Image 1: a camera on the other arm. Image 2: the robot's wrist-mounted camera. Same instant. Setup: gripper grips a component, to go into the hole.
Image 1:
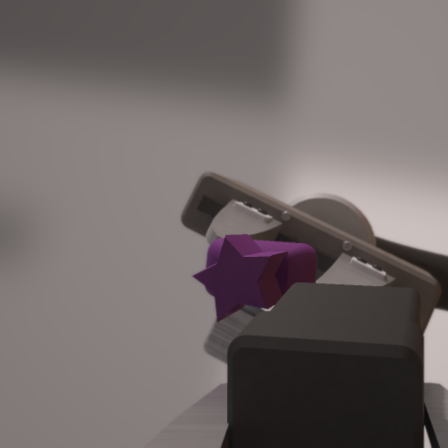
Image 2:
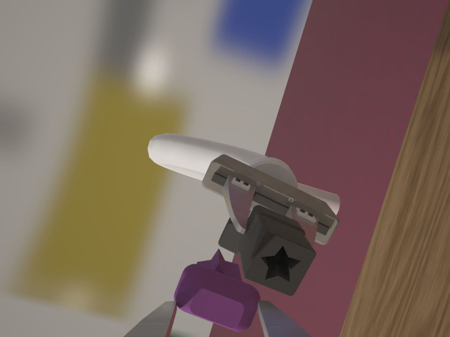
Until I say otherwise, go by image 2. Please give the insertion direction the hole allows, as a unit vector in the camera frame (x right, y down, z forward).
[-0.03, -0.21, 0.98]
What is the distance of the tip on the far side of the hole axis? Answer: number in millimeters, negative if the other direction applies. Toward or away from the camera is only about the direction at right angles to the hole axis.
-7
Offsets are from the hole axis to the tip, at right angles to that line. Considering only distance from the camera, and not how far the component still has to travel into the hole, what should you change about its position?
Move it farther from the camera
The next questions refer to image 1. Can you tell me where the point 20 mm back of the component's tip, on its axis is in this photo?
x=250, y=273
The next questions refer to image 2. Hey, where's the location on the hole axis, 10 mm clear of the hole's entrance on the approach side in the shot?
x=283, y=274
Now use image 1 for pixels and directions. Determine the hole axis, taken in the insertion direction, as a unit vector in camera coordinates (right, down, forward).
[-0.18, 0.00, -0.98]
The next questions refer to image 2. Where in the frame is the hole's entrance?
x=280, y=265
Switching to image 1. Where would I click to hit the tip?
x=233, y=279
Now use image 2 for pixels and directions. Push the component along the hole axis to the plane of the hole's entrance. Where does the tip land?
x=217, y=265
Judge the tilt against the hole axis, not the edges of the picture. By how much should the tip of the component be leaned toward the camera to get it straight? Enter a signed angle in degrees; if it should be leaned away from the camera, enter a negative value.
11°
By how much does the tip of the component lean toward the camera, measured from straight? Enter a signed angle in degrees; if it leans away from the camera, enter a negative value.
-11°
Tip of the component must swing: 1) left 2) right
2
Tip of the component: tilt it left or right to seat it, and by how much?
Right by 2°
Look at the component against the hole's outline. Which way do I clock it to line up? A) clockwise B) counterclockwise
A
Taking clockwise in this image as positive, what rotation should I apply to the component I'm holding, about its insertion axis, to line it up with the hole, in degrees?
+2°
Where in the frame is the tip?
x=217, y=269
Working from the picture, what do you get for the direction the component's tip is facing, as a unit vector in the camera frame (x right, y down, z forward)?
[-0.02, -0.01, 1.00]
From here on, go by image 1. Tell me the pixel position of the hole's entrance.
x=354, y=347
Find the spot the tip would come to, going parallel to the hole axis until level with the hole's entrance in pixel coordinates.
x=228, y=283
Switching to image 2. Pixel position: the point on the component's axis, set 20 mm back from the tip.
x=217, y=283
